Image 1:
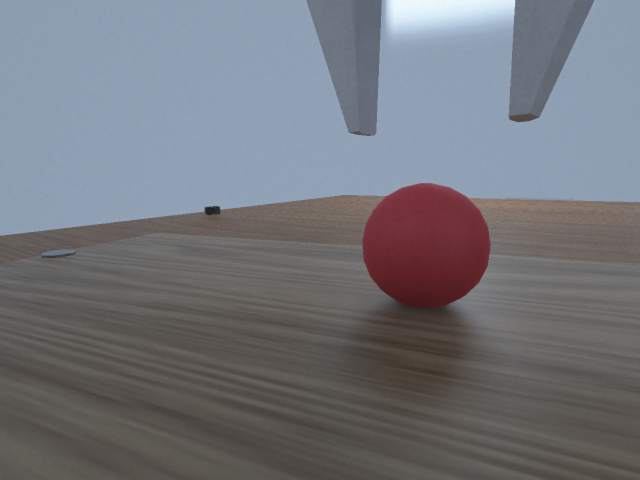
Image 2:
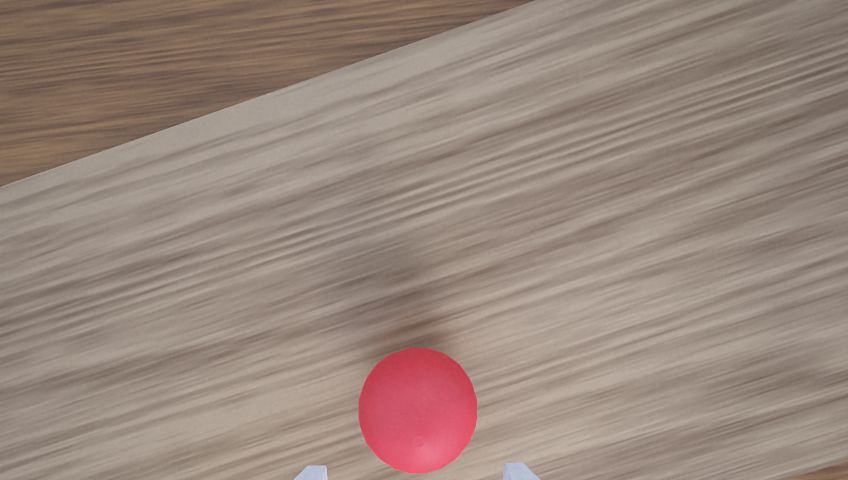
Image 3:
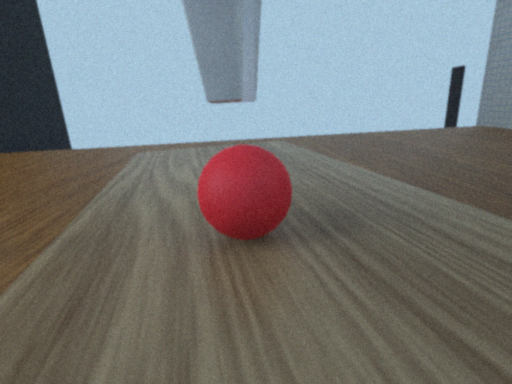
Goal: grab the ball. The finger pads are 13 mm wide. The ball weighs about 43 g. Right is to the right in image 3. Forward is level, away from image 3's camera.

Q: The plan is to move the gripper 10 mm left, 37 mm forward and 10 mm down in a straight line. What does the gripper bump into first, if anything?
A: Nothing
